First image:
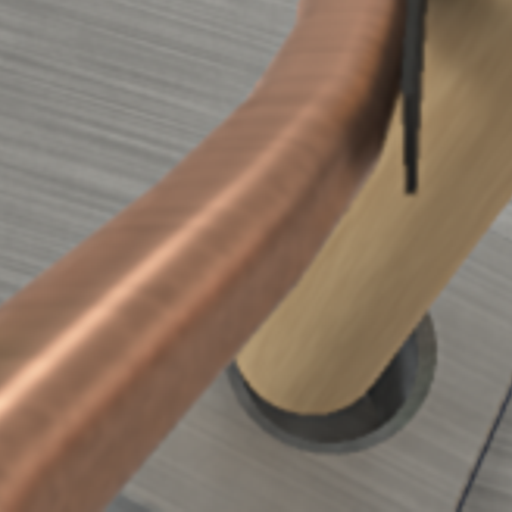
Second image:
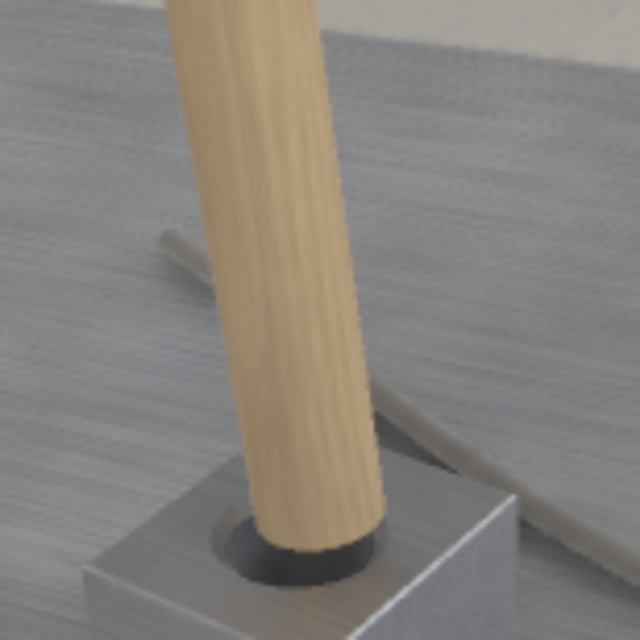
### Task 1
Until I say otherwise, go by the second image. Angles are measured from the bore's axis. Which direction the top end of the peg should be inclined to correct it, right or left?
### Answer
It should be inclined to the right.
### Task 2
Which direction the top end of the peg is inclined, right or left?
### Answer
It is inclined to the left.
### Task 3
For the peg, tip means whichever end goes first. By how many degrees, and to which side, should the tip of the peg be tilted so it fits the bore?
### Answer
5° to the left
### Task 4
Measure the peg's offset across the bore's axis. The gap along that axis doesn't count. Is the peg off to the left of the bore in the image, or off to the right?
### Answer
It's off to the right.
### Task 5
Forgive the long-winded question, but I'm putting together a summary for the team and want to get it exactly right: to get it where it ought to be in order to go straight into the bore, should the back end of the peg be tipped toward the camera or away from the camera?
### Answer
Toward
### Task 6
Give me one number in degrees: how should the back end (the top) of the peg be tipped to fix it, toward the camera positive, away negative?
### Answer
+2°
